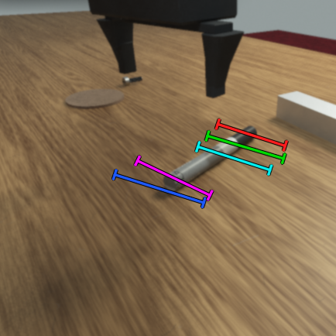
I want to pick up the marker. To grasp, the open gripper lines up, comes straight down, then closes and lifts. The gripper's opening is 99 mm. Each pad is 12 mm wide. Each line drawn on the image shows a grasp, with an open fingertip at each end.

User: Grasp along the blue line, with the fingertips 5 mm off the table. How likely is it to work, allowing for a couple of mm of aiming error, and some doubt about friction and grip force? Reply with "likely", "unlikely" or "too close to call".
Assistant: unlikely
